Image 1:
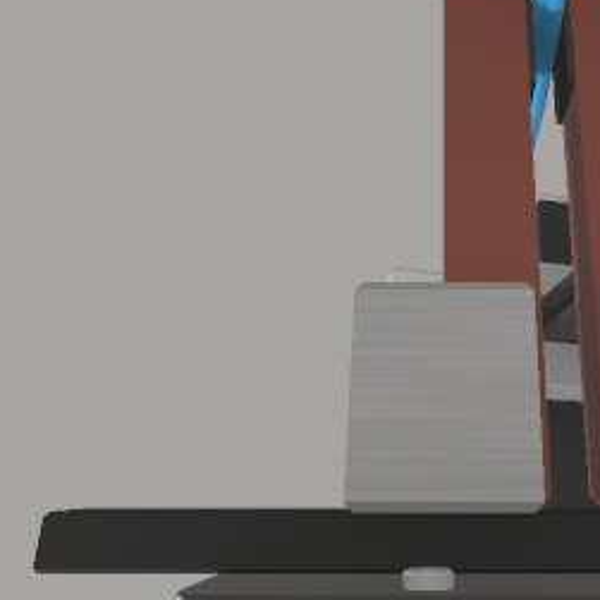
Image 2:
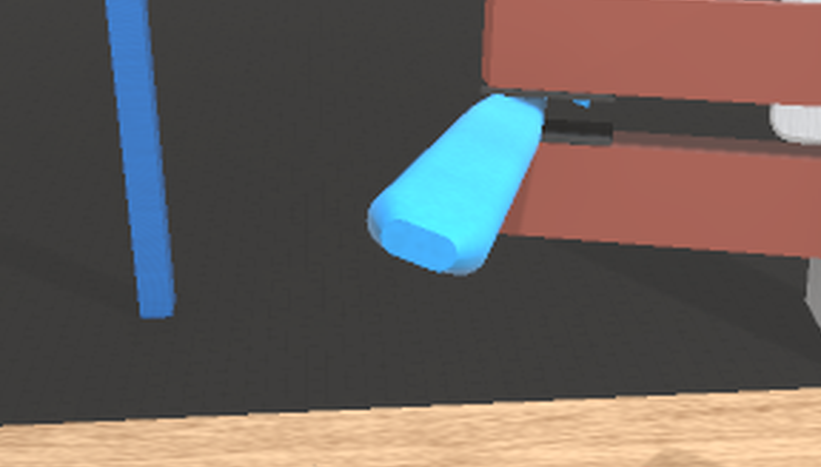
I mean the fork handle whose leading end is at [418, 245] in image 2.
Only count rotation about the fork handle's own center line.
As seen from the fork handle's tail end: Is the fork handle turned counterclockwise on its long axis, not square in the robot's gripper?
yes

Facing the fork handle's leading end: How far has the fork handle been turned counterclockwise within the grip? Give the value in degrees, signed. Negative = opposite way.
-18

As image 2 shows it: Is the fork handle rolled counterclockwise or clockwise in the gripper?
clockwise

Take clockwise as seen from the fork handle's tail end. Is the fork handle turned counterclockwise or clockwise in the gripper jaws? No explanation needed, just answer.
counterclockwise
